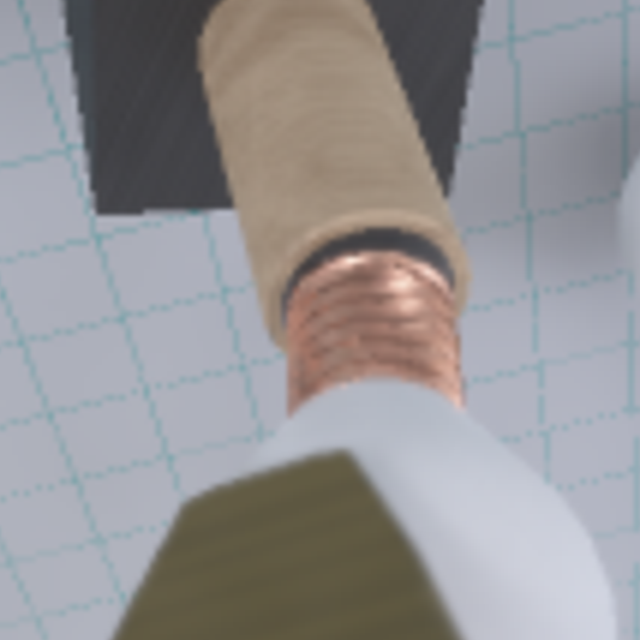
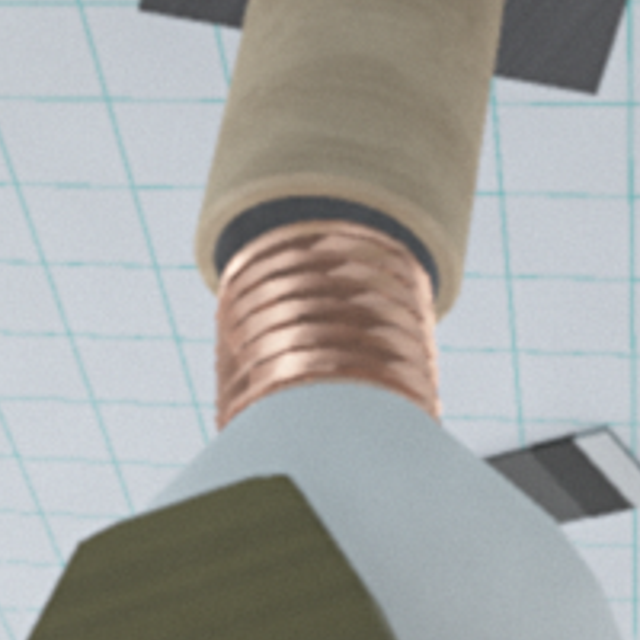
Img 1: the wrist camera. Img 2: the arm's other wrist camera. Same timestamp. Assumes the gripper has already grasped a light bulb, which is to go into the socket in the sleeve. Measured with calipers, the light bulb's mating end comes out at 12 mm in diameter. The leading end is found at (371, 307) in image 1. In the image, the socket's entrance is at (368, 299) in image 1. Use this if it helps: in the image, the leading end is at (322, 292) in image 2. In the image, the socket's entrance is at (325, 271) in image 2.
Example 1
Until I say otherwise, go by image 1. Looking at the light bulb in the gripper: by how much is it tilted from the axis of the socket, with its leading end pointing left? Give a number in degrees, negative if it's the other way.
-11
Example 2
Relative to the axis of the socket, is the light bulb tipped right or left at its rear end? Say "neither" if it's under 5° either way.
Left
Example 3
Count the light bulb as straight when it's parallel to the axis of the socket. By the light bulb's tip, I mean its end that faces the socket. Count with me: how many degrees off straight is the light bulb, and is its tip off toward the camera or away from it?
3 degrees, toward the camera.
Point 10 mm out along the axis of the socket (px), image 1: (399, 396)
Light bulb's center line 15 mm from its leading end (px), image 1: (378, 476)
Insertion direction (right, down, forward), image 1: [-0.17, -0.71, 0.68]
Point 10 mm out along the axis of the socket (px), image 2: (297, 418)
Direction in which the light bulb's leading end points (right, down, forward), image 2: [0.00, -0.79, 0.62]
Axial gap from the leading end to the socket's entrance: 1.2 mm
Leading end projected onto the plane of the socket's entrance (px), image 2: (326, 275)
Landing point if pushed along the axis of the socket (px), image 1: (368, 296)
